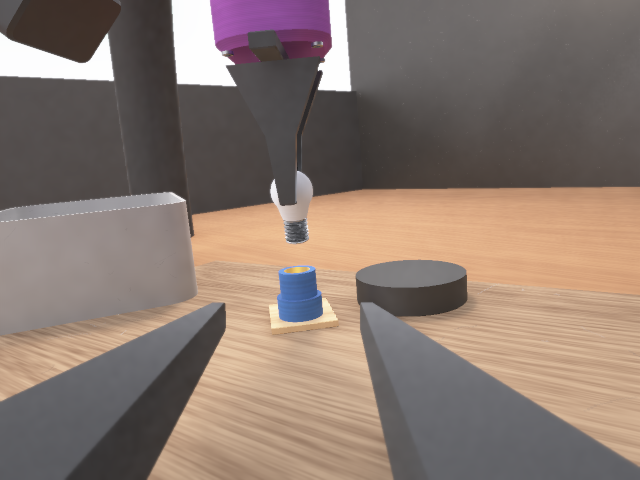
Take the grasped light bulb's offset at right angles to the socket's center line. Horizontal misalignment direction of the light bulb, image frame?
right
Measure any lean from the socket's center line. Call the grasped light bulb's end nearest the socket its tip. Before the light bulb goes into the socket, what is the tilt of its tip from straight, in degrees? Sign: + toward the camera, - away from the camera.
-11°
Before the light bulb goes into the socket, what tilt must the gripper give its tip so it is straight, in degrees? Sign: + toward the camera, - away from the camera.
+11°
